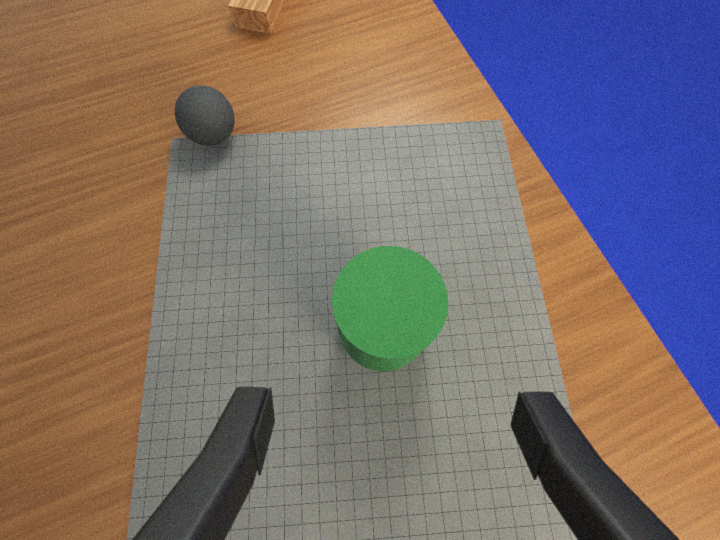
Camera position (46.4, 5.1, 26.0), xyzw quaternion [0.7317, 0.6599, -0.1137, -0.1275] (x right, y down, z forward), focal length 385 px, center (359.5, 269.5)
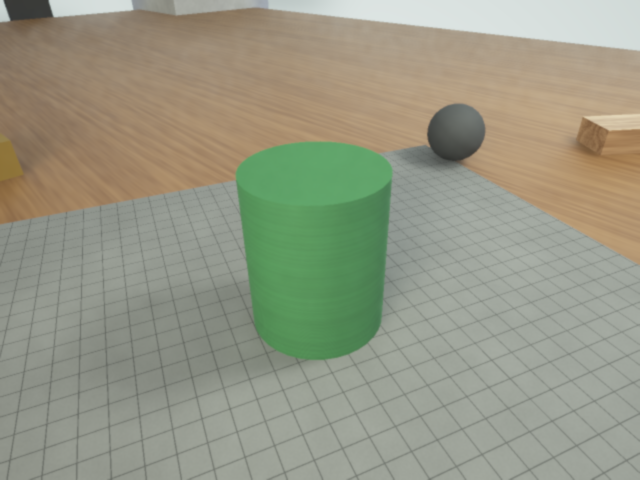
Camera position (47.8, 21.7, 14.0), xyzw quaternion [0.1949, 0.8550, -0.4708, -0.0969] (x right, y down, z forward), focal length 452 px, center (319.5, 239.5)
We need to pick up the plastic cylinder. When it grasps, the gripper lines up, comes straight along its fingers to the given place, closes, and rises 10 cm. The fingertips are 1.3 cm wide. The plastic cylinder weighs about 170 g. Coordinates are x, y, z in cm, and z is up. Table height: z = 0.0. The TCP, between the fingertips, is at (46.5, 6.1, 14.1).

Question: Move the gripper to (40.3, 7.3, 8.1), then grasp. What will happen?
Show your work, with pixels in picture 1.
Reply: Open fingertips: (319, 271) and (462, 273)
Their height above the table: 8.1 cm
Way in: clear.
Between the pads: nothing. They close 0.8 cm short of it.
Answer: The fingers miss it, and close on air.
